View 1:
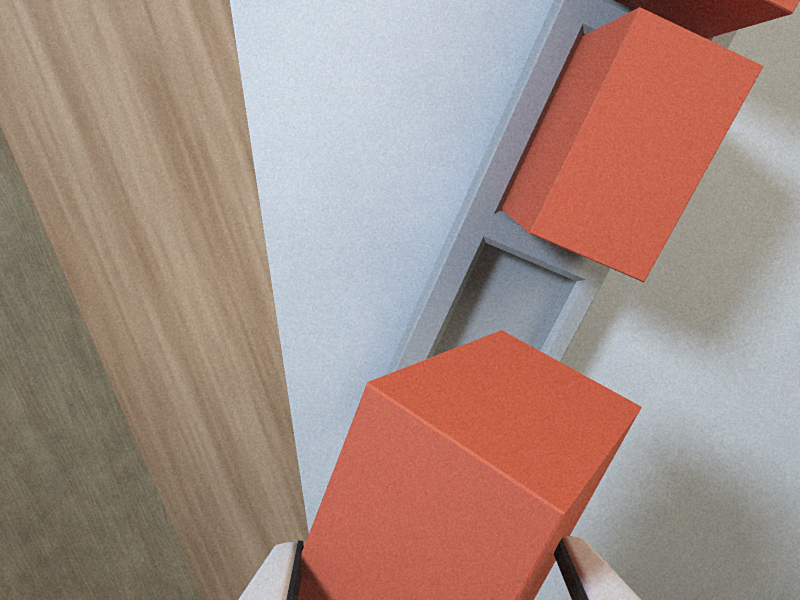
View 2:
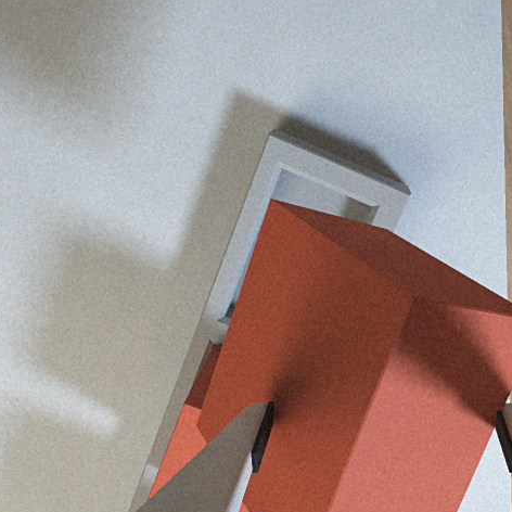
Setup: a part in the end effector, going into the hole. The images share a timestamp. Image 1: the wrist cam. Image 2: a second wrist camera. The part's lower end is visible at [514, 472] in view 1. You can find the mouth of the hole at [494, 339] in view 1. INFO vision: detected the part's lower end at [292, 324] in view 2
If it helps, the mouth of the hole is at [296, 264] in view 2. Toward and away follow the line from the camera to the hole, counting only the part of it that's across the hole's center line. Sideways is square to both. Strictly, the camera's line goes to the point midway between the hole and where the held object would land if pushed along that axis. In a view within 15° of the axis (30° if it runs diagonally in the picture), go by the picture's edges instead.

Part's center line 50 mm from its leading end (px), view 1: [408, 574]
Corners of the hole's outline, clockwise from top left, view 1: [486, 243], [578, 282], [502, 427], [416, 393]
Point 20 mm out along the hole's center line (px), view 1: [503, 360]
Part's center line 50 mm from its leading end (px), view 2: [404, 433]
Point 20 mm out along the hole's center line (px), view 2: [291, 280]
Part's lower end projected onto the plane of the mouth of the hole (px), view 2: [312, 247]
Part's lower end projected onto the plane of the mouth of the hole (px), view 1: [477, 355]
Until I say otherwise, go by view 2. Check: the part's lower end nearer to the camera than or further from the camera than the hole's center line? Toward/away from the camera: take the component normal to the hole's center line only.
Nearer
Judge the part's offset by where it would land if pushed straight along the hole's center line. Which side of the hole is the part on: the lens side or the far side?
the lens side
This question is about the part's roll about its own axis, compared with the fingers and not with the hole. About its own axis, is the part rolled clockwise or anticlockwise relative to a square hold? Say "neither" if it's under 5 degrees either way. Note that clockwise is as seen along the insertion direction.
Clockwise
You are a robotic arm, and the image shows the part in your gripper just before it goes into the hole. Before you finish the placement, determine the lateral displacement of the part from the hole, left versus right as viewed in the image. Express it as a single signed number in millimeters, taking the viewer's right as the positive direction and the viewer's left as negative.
+4 mm
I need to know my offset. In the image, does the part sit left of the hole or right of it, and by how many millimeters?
Right of it, 4 mm
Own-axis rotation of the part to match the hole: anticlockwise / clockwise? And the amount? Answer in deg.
Clockwise, 2 degrees
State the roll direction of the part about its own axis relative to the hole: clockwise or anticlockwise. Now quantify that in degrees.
Anticlockwise, 2 degrees
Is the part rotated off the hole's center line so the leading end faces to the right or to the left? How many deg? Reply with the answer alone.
Left, 31 degrees
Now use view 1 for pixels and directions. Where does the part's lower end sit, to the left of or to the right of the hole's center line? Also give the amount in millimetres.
Left, 8 mm
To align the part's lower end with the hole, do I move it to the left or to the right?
Right
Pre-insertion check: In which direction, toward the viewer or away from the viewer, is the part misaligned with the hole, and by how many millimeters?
Away from the viewer, 3 mm
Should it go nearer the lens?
Yes
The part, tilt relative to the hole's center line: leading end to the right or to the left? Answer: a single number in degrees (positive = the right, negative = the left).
25
